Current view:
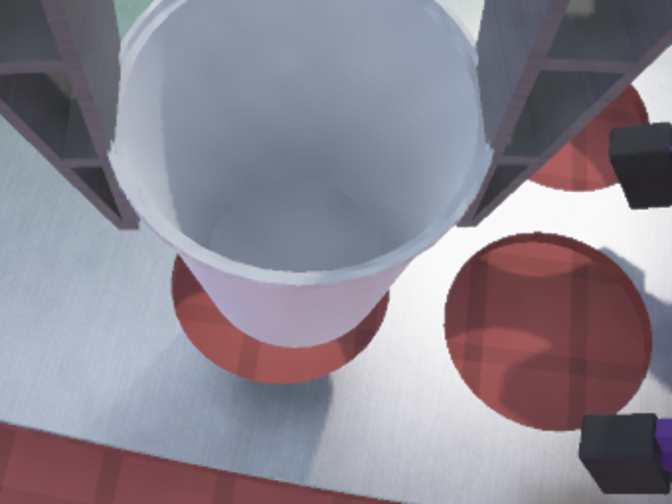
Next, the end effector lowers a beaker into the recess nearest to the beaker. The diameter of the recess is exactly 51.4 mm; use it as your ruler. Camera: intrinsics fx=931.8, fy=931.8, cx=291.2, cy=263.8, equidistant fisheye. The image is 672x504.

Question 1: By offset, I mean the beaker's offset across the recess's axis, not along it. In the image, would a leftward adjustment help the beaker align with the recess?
Yes
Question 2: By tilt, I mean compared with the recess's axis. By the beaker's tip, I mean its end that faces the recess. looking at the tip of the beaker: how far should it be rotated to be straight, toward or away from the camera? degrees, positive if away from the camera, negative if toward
-6°
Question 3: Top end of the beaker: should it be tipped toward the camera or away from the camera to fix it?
away
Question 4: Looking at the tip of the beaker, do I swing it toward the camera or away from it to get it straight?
Toward
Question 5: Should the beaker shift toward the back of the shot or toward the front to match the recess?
Toward the back
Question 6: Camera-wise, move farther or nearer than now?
Farther
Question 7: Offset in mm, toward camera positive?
8.6 mm
